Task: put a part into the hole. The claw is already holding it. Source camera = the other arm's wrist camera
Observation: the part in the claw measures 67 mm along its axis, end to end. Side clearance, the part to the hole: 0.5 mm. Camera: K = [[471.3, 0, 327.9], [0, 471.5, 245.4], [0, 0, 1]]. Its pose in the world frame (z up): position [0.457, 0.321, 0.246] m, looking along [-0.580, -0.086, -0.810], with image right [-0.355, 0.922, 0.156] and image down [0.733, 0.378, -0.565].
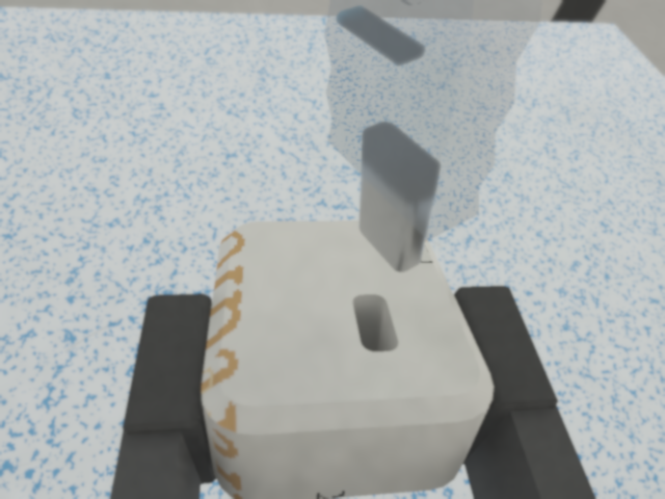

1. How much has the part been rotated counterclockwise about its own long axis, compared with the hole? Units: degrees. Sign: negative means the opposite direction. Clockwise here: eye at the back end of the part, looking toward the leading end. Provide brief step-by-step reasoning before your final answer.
Across its leading end, its midline runs from [376, 250] to [400, 238]
Matched to the hole, that would run from [374, 245] to [403, 243]
So it's rolled about 26° counterclockwise
So: 26
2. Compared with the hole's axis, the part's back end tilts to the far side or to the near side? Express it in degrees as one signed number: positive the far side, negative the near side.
-13
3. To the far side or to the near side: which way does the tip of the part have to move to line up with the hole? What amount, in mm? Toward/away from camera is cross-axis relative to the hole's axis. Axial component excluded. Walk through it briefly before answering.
Leading end at [388, 244], hole at [374, 321]
Gap along the axis ≈ 9.6 mm
Pushed straight in, it lands at [377, 308]
Its miss has a component of 13.5 px to the far side
Scale that way ≈ 5.96 px/mm
Offset = 13.5 / 5.96 = 2.3 mm
So: 2.3 mm to the near side
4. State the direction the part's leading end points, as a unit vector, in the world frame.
[0.02, 0.20, -0.98]
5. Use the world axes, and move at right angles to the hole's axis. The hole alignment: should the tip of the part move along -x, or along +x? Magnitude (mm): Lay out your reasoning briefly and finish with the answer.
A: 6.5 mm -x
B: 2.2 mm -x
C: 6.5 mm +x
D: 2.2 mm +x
Move right ≈ -0.1 mm, along [-0.15, 0.98, 0.16]
Move to the far side ≈ -2.3 mm, along [-0.95, -0.10, -0.28]
x: -0.1 × -0.15 + -2.3 × -0.95 = 2.2 mm
So: D
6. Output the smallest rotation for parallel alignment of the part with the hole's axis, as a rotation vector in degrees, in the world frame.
[0, -13, -3]
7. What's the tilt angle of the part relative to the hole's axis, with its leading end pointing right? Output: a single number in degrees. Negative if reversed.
2
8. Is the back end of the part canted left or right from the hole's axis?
Left
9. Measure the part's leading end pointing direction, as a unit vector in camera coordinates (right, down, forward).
[0.02, 0.65, 0.76]
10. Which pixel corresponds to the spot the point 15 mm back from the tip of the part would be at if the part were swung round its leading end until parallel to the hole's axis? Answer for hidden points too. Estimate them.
[412, 110]
